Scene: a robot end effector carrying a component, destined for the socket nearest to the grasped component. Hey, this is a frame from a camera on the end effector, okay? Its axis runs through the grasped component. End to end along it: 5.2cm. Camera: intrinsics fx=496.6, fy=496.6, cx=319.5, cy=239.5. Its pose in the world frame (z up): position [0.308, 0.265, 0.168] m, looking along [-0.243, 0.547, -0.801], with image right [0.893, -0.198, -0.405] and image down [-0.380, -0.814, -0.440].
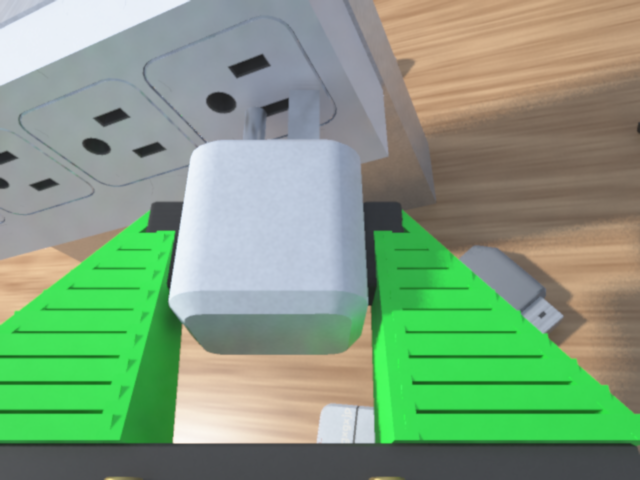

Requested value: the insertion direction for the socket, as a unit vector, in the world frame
[0.21, 0.98, 0.00]

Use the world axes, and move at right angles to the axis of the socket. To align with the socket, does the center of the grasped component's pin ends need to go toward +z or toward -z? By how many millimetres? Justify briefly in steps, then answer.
Move to the right ≈ -8.6 mm, along [0.82, -0.18, -0.54]
Move away from the viewer ≈ -2.8 mm, along [-0.52, 0.11, -0.84]
z: -8.6 × -0.54 + -2.8 × -0.84 = 7.0 mm
So: 7.0 mm +z

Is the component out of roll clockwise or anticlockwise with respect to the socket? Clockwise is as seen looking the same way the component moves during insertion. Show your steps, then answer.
Across its tip, its midline runs from [245, 112] to [318, 112]
Matched to the socket, that would run from [250, 122] to [315, 101]
So it's rolled about 24° clockwise
So: clockwise

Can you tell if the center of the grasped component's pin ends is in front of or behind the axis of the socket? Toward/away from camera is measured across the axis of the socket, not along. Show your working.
Tip at [282, 112], socket at [244, 95]
Gap along the axis ≈ 1.2 mm
Pushed straight in, it lands at [282, 108]
Its miss has a component of 9.3 px away from the viewer
Scale that way ≈ 3.26 px/mm
Offset = 9.3 / 3.26 = 2.9 mm
So: behind

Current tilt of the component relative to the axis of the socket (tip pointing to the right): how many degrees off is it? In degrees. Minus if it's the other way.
0

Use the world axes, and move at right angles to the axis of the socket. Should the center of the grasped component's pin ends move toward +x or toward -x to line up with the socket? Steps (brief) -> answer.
Move to the right ≈ -8.6 mm, along [0.82, -0.18, -0.54]
Move away from the viewer ≈ -2.8 mm, along [-0.52, 0.11, -0.84]
x: -8.6 × 0.82 + -2.8 × -0.52 = -5.6 mm
So: -x

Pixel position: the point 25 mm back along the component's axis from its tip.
[278, 206]

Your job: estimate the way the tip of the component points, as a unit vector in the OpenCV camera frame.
[0.00, -0.88, 0.48]
